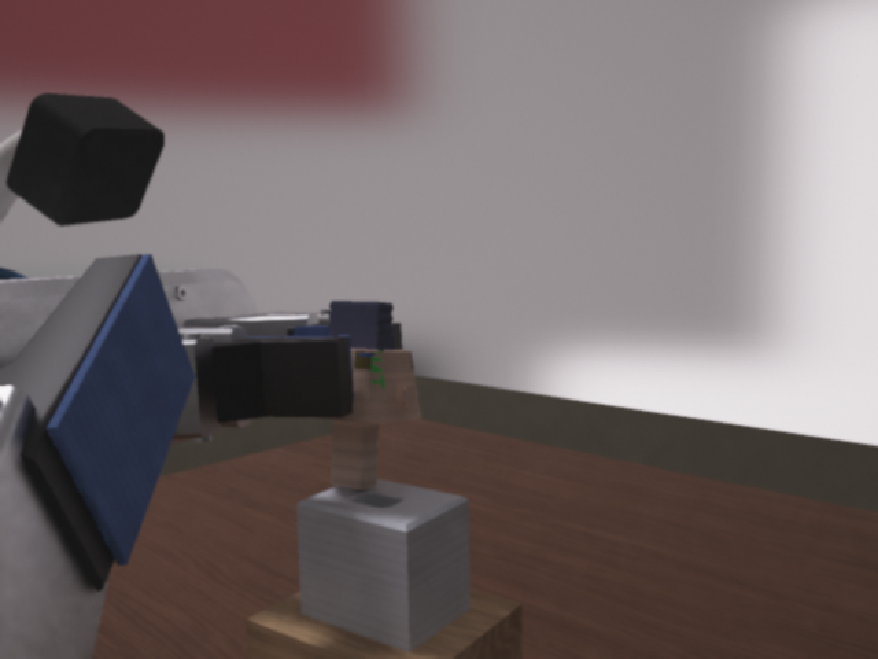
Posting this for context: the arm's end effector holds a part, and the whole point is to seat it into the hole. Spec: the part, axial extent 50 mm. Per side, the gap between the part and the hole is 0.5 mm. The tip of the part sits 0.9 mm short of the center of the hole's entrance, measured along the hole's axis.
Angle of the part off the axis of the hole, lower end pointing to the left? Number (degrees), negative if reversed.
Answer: +4

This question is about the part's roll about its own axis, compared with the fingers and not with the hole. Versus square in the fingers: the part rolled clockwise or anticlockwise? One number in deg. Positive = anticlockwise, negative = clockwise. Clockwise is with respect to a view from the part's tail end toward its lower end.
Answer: -9

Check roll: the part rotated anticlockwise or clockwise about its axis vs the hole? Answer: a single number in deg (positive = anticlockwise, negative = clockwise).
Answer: +6

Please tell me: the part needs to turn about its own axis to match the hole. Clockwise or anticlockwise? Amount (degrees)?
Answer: Clockwise, 6 degrees

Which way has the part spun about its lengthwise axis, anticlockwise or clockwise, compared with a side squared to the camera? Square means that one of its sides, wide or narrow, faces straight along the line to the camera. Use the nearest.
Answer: Clockwise

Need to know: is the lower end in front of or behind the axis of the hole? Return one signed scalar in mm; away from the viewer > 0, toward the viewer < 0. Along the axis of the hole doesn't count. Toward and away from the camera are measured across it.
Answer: +9.7

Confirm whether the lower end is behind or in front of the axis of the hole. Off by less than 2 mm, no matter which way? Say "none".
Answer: Behind

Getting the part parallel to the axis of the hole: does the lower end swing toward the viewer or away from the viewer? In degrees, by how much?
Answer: Away, 7 degrees

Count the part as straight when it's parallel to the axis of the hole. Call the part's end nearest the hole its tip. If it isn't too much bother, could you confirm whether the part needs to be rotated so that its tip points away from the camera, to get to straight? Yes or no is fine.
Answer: Yes

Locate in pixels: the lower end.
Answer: [353, 485]

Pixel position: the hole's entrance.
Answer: [376, 499]

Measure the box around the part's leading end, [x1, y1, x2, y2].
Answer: [332, 481, 375, 489]

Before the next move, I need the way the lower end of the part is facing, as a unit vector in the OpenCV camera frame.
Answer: [-0.04, 1.00, -0.01]

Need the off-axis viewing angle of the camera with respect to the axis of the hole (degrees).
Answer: 71 degrees

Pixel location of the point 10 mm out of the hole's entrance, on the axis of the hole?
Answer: [375, 461]

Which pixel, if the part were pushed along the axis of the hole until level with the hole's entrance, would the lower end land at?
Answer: [353, 488]

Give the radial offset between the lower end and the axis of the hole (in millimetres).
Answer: 11.4 mm
